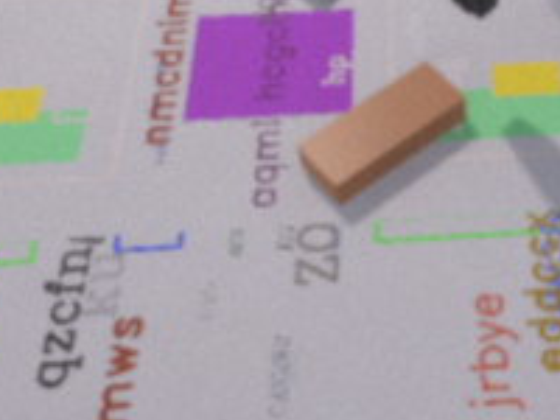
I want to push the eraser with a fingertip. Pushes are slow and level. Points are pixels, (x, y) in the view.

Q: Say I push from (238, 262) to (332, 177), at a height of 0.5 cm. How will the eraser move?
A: It slides along with almost no turn.
